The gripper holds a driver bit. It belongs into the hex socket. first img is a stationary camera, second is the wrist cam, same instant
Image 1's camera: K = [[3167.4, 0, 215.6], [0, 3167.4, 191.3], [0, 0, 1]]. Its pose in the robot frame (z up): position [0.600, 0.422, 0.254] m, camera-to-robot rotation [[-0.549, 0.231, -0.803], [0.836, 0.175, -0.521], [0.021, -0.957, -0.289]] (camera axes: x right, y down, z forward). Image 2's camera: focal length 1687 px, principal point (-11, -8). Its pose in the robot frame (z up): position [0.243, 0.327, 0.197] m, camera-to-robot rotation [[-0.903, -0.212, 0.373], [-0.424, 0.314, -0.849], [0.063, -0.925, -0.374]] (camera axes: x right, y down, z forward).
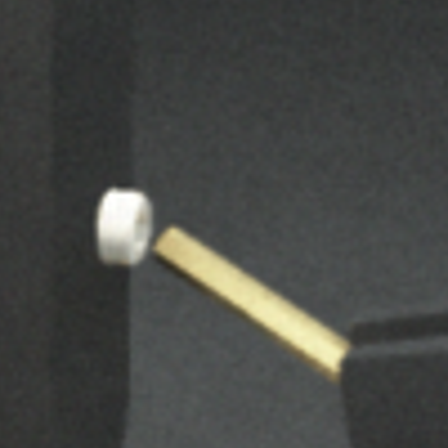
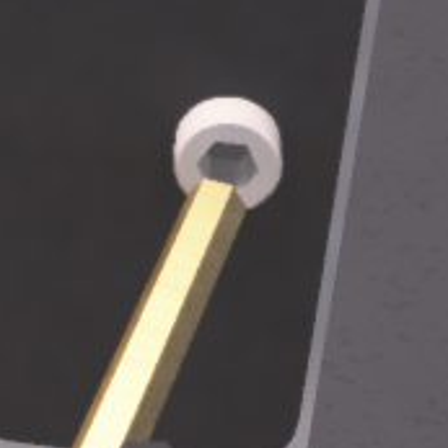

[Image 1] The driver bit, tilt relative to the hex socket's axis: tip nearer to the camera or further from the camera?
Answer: Further
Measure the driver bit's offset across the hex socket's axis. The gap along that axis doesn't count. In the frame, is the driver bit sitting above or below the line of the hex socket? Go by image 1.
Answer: Below
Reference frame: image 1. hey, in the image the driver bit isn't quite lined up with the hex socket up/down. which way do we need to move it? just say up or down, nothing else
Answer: up
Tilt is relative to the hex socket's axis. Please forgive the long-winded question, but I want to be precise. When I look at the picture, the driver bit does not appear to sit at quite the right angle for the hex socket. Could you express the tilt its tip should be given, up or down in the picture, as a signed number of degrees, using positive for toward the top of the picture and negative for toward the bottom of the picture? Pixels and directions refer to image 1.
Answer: -26°
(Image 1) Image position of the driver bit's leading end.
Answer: (162, 242)
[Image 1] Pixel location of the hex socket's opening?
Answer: (141, 229)
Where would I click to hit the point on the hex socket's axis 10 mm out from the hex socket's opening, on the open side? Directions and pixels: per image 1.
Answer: (214, 237)
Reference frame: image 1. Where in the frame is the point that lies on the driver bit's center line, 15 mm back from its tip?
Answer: (253, 303)
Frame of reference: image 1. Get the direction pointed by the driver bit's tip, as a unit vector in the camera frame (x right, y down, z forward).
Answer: [-0.78, -0.51, 0.36]
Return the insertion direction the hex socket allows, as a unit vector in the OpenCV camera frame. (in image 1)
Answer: [-0.96, -0.10, 0.25]
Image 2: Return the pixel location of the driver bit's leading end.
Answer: (219, 197)
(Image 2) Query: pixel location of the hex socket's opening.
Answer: (227, 167)
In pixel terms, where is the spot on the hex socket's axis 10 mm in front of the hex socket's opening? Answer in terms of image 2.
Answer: (227, 223)
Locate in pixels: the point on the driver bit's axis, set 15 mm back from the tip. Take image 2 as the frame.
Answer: (159, 332)
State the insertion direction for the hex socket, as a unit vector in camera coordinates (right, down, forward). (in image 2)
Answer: [0.13, -0.36, 0.92]
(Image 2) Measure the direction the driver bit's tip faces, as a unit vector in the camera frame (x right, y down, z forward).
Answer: [0.40, -0.64, 0.66]
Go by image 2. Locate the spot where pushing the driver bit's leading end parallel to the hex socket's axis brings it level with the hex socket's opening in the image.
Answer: (219, 179)
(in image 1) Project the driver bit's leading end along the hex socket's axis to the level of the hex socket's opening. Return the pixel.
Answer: (139, 240)
